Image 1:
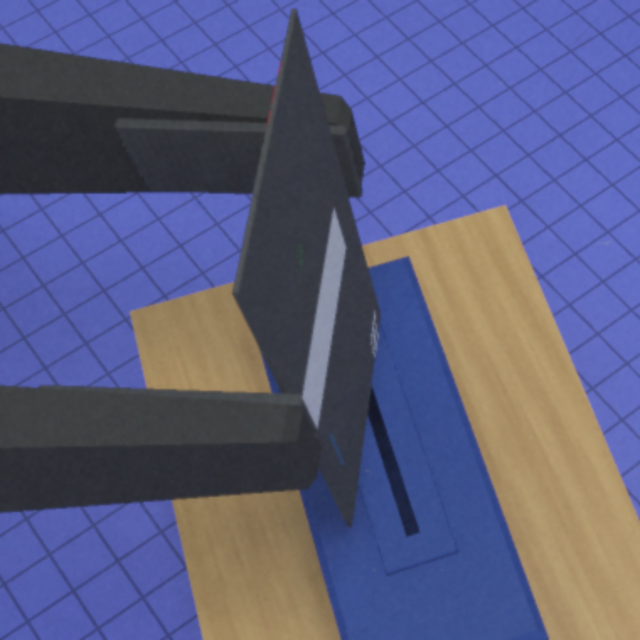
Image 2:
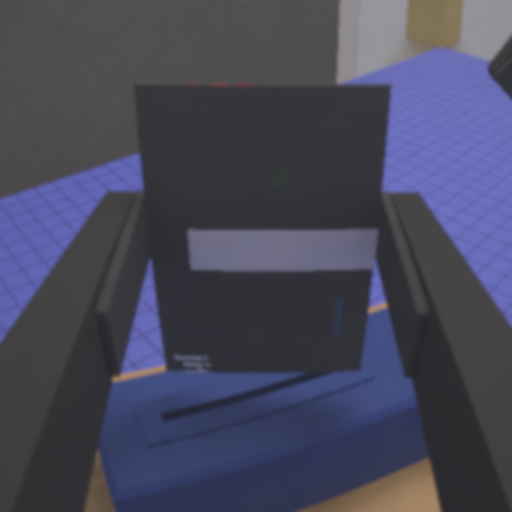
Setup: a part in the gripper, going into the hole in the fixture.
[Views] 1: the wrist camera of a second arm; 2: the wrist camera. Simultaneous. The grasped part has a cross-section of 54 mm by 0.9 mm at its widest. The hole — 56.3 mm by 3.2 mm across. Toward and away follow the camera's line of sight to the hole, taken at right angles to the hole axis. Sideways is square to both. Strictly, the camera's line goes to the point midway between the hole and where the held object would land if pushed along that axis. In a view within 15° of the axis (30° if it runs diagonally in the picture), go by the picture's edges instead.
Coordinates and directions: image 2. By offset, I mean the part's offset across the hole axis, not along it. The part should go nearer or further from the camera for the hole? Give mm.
Further, 1 mm.
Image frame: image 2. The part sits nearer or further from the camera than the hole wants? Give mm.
Nearer, 1 mm.
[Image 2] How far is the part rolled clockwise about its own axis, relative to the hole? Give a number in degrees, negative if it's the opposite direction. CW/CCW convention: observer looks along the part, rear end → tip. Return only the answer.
22
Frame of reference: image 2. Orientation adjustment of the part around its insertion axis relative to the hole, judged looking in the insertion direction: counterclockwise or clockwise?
counterclockwise
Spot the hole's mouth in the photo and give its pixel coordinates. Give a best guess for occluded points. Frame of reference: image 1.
(379, 429)
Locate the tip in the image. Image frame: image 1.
(365, 416)
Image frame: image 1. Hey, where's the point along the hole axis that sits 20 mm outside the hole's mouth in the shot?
(364, 386)
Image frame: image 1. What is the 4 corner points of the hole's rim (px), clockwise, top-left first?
(341, 335), (354, 331), (420, 532), (406, 537)
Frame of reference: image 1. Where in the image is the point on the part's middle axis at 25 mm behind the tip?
(344, 357)
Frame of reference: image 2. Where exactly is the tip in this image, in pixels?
(263, 372)
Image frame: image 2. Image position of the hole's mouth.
(256, 392)
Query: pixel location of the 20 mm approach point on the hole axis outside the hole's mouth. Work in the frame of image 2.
(255, 346)
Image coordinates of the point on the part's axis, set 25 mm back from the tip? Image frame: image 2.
(262, 308)
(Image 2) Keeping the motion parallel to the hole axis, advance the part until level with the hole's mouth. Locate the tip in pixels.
(263, 395)
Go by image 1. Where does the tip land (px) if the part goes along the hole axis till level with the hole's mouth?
(373, 437)
